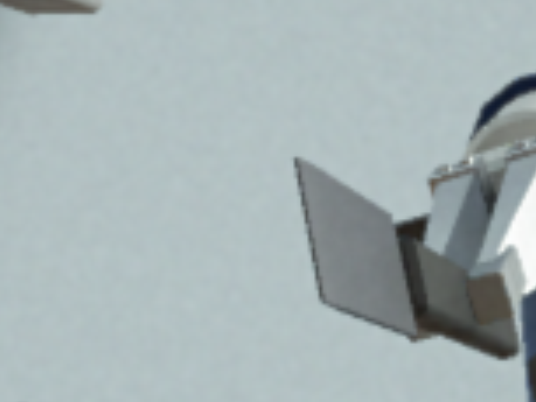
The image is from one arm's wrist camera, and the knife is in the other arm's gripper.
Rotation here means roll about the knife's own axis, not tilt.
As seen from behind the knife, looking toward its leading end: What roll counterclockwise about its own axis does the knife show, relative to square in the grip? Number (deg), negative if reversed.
0.0

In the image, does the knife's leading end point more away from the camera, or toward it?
toward
